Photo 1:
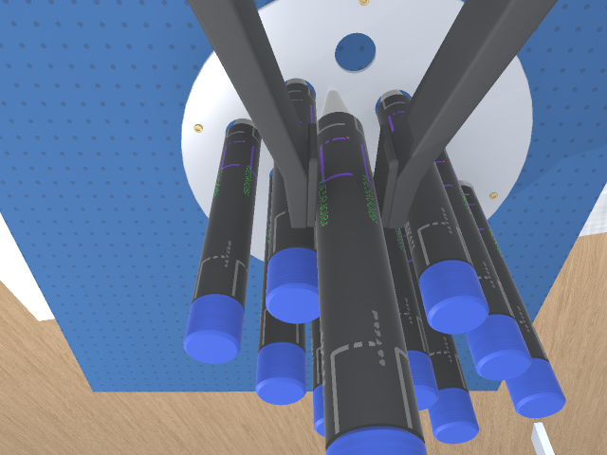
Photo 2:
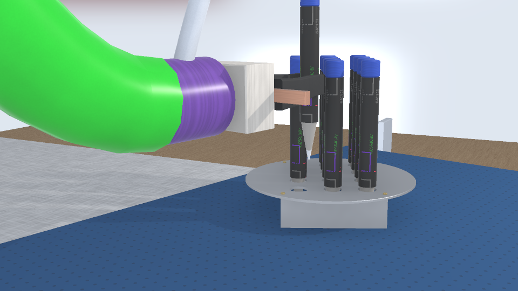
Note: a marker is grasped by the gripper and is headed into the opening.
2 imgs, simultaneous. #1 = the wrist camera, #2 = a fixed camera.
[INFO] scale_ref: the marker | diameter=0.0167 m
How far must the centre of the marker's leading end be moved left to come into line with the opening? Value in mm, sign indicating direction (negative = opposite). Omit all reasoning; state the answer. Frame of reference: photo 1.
-11.2

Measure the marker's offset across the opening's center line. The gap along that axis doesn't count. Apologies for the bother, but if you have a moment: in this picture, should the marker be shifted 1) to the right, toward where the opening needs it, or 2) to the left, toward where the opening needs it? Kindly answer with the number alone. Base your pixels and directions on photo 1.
1

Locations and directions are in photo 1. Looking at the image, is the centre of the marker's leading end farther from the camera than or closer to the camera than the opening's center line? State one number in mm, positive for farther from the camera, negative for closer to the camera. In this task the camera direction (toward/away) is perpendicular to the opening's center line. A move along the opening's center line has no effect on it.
-2.7

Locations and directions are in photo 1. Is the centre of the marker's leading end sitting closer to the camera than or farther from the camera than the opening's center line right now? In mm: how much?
closer, 2.7 mm

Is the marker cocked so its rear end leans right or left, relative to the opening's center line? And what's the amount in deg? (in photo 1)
0°
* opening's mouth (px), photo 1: (355,53)
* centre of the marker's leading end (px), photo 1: (331,85)
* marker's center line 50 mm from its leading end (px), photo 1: (340,162)
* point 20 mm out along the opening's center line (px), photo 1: (360,74)
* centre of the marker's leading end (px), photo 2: (308,159)
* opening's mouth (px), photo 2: (298,189)
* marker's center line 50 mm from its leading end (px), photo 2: (309,104)
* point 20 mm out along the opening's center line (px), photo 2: (298,168)
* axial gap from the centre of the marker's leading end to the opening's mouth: 30.1 mm
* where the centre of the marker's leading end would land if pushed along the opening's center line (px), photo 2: (308,191)
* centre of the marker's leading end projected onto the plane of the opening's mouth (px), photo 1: (327,53)
